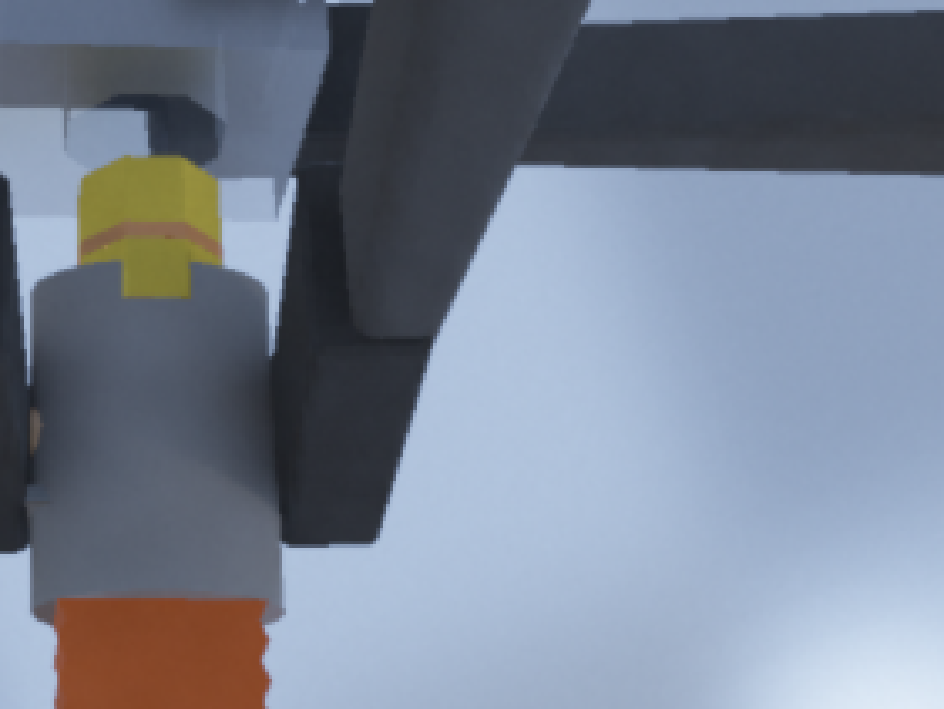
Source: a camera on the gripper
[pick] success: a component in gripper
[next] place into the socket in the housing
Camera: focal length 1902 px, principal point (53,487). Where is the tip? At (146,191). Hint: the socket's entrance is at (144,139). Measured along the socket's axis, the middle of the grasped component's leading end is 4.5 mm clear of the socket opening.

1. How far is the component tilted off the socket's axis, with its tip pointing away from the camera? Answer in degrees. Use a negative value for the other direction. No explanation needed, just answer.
0

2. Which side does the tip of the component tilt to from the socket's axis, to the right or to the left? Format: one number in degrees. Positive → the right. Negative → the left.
0

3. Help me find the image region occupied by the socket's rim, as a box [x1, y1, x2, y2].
[65, 94, 225, 180]

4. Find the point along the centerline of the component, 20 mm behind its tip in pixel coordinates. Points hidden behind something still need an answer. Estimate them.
(153,435)

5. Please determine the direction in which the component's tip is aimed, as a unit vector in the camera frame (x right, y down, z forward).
[0.00, -0.93, 0.38]

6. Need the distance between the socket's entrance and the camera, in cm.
14.7 cm

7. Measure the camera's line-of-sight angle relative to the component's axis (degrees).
59

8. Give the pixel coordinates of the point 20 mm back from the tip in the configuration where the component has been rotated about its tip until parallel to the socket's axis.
(153,435)

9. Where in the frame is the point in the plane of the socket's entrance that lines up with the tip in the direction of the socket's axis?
(145,139)
